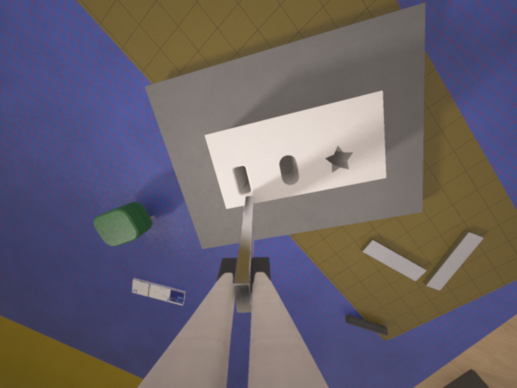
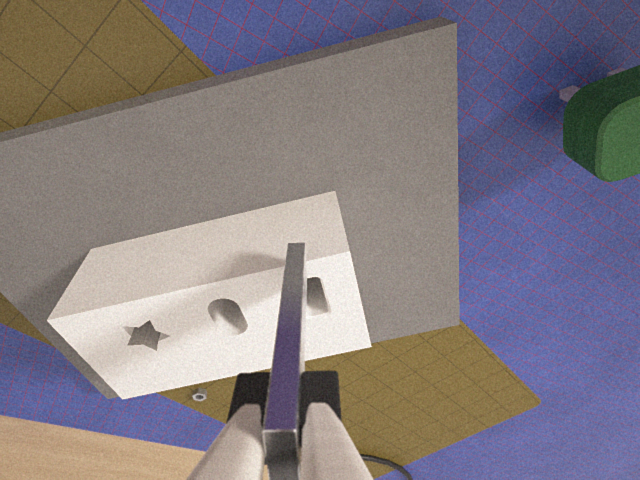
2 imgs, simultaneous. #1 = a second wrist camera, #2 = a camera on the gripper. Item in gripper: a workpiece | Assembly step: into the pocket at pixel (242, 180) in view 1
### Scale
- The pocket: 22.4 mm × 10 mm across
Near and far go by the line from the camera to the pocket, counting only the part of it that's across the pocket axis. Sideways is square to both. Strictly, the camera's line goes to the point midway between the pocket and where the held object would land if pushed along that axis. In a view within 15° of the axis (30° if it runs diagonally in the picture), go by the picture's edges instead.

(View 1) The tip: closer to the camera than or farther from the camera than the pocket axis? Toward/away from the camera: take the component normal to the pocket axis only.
farther
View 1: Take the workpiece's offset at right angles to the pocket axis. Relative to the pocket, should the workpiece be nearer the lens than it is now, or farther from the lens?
Nearer
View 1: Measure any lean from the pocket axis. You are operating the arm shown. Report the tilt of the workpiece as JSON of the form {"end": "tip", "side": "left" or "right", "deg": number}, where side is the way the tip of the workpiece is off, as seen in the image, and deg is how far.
{"end": "tip", "side": "left", "deg": 8}
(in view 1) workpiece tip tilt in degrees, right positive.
-8
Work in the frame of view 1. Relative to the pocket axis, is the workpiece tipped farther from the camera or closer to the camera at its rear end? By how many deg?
farther, 7 degrees
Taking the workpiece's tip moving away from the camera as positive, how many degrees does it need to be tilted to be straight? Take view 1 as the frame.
7°
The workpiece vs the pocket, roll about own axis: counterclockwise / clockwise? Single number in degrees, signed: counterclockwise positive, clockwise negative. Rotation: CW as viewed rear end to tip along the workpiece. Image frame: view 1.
-12
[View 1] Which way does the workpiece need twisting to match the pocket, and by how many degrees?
Counterclockwise, 12°
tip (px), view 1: (250, 206)
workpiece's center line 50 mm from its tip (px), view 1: (246, 249)
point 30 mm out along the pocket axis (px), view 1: (235, 190)
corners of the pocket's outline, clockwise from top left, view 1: (232, 168), (245, 165), (251, 192), (239, 194)
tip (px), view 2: (297, 264)
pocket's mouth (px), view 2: (313, 298)
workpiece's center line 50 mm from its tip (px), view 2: (290, 356)
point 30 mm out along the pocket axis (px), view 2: (319, 357)
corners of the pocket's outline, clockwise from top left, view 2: (295, 282), (319, 277), (330, 313), (308, 318)
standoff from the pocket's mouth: 1.9 mm
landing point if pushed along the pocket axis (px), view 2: (297, 261)
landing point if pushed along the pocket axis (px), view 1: (250, 205)
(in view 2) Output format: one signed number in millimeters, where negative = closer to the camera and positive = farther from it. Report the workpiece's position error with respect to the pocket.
-21.3
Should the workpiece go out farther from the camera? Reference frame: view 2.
Yes
